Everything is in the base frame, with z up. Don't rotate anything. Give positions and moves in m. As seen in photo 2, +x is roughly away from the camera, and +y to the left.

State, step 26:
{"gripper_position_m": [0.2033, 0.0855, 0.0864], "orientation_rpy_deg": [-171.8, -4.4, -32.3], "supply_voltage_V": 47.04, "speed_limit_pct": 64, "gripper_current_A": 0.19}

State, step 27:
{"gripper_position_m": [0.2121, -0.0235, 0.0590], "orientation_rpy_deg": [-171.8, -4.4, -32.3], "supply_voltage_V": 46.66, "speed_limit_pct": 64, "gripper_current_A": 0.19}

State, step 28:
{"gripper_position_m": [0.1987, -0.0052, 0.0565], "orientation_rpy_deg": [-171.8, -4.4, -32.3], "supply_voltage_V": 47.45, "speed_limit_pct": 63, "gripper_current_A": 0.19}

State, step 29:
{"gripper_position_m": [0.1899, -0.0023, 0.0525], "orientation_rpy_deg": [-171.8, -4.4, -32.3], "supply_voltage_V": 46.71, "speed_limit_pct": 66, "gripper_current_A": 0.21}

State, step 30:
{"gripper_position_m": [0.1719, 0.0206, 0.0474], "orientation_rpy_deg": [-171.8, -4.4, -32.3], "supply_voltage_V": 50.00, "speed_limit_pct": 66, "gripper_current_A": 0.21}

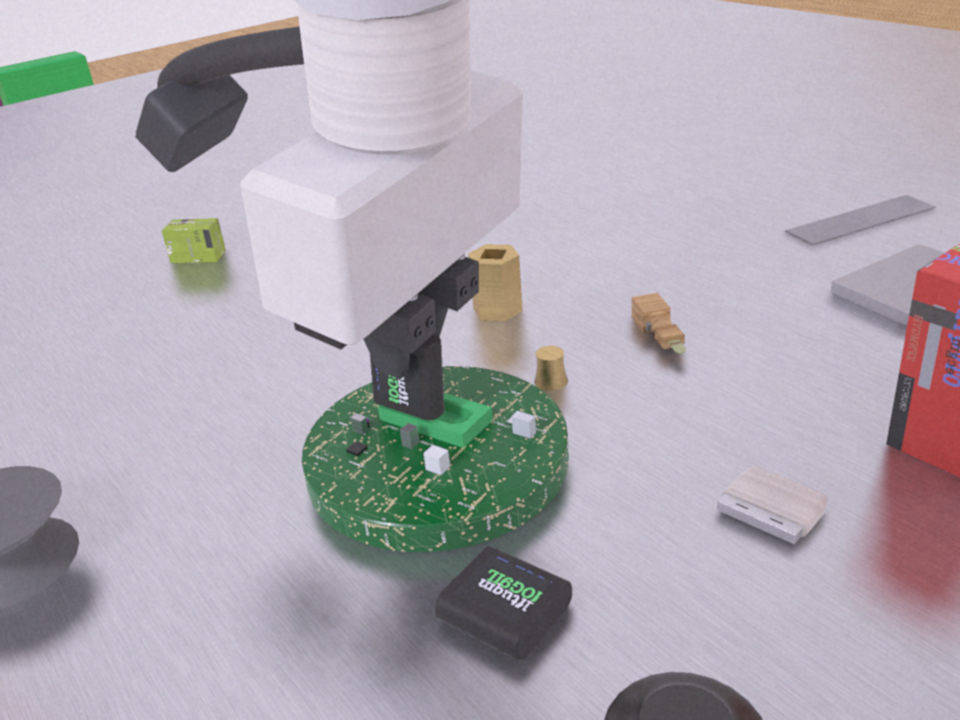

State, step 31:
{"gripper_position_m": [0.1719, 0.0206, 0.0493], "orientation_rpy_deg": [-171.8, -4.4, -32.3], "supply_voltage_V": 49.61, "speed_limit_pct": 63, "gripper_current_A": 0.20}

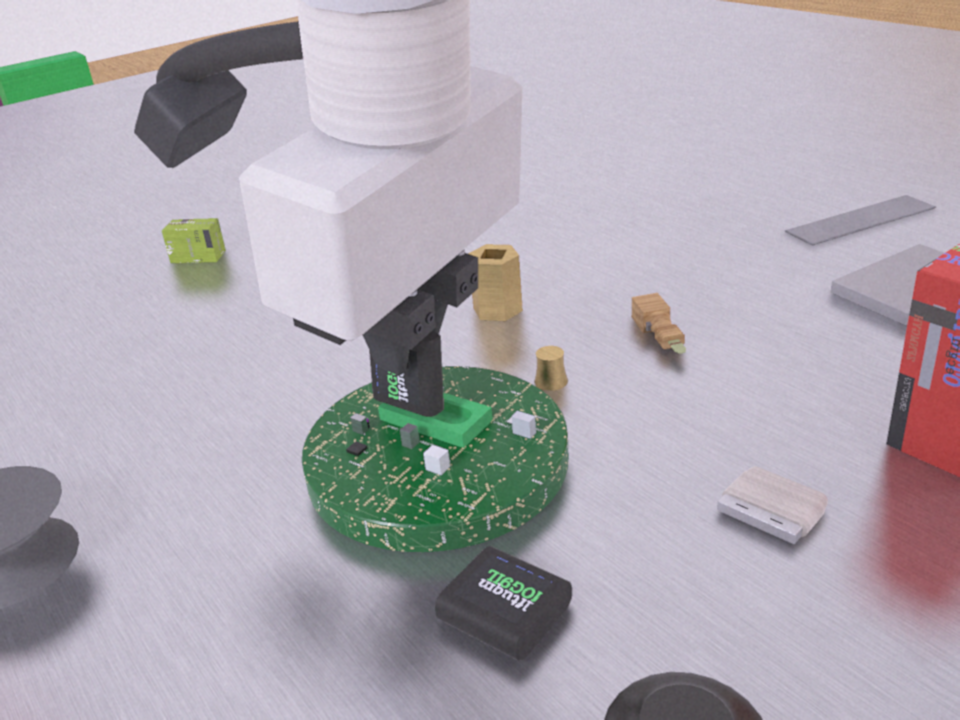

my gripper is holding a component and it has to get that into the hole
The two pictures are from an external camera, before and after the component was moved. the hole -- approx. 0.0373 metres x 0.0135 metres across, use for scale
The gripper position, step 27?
[0.2121, -0.0235, 0.0590]
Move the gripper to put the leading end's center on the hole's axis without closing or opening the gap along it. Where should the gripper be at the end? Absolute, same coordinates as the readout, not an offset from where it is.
[0.1718, 0.0088, 0.0493]
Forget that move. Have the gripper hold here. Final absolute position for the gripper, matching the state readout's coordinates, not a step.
[0.1719, 0.0206, 0.0493]
